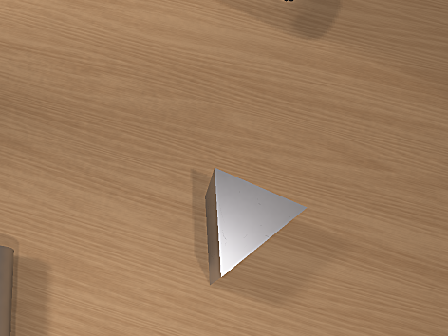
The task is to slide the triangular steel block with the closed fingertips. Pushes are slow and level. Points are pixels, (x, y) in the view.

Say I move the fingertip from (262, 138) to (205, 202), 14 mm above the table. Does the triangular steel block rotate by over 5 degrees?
Yes
